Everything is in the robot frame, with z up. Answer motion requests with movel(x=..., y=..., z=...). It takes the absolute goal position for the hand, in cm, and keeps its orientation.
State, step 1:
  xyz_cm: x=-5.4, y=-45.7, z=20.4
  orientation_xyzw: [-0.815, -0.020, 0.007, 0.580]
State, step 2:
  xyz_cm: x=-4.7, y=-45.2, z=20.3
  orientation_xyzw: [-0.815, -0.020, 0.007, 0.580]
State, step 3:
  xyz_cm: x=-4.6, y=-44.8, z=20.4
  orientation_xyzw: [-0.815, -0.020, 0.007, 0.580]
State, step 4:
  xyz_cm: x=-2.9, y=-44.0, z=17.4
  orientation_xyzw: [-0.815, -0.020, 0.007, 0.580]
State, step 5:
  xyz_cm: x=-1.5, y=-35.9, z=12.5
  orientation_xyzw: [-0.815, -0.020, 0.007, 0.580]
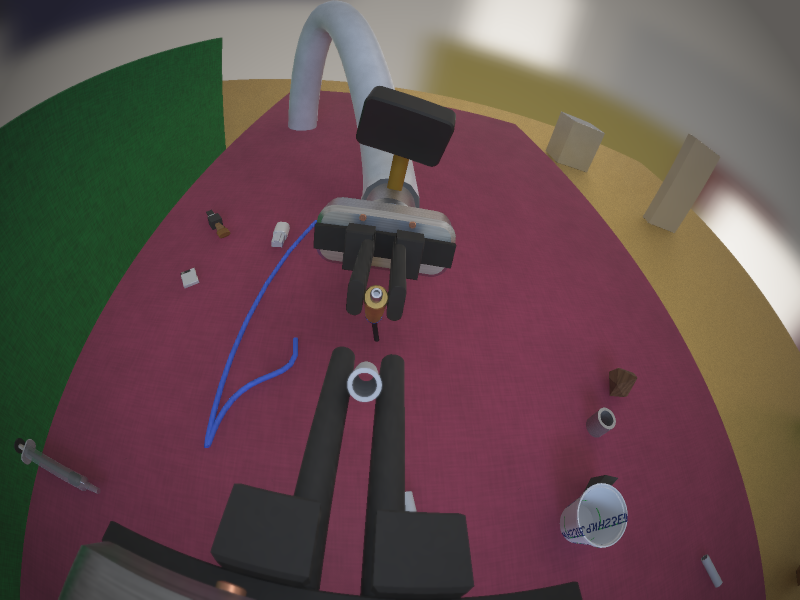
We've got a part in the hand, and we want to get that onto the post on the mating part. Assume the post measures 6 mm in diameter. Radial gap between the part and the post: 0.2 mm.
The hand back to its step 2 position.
movel(x=-4.7, y=-45.2, z=20.3)
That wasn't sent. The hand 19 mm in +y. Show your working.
Now at x=-1.5, y=-35.9, z=12.5
Move by x=0.0, y=1.9, z=0.0
x: -1.5 + 0.0 = -1.5
y: -35.9 + 1.9 = -34.0
z: 12.5 + 0.0 = 12.5
Final answer: movel(x=-1.5, y=-34.0, z=12.5)
